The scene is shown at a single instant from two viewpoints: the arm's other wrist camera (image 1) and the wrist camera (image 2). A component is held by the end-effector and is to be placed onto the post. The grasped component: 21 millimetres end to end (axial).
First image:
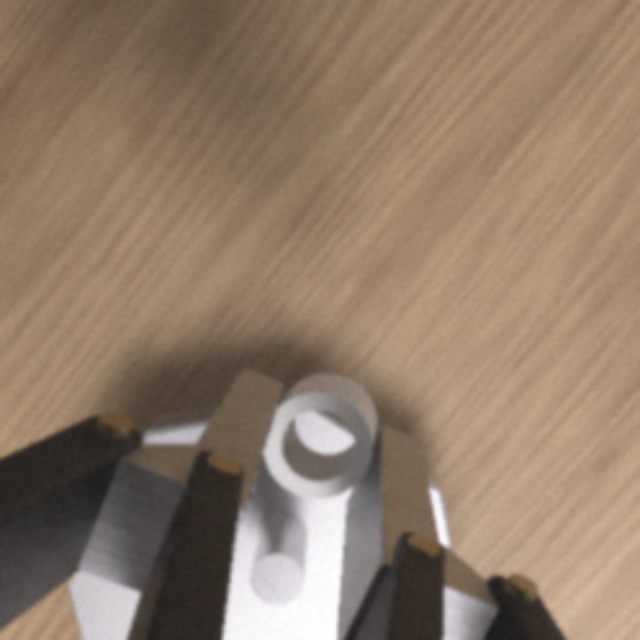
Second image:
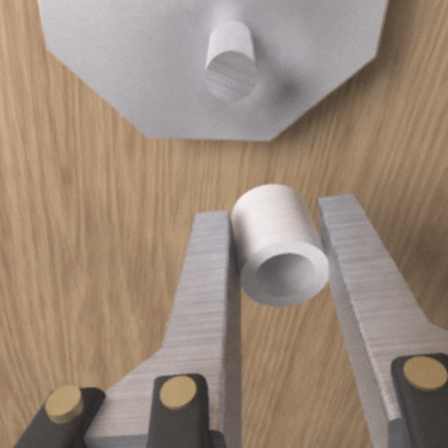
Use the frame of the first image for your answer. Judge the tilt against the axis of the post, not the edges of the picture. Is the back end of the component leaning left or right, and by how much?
Left, 4°
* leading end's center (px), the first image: (327, 421)
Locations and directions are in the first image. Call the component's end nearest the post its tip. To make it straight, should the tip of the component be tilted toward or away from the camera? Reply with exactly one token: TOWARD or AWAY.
TOWARD
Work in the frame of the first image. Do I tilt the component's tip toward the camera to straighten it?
Yes.
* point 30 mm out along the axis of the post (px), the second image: (231, 141)
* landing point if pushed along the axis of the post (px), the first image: (327, 417)
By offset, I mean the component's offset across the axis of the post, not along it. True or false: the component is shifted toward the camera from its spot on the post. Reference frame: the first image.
True
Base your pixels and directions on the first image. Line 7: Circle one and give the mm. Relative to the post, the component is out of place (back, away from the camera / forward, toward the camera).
Forward, toward the camera, 35.0 mm
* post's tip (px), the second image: (231, 77)
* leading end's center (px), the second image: (269, 215)
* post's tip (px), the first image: (277, 580)
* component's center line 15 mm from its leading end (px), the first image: (320, 438)
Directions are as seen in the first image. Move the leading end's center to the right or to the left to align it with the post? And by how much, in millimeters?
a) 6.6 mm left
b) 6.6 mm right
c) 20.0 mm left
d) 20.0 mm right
a
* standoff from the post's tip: 3.4 mm
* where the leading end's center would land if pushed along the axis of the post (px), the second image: (268, 207)
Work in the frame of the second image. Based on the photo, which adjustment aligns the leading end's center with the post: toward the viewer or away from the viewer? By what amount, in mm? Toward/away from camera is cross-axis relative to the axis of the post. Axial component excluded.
toward, 35.1 mm
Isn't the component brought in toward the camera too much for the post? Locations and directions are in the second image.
No
